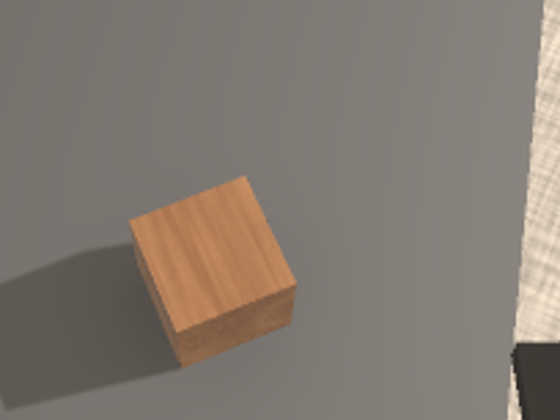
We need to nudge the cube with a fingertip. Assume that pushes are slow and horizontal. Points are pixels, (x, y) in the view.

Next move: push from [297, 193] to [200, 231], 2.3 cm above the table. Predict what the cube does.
It slides, and turns counterclockwise by about 45° (seen from above).
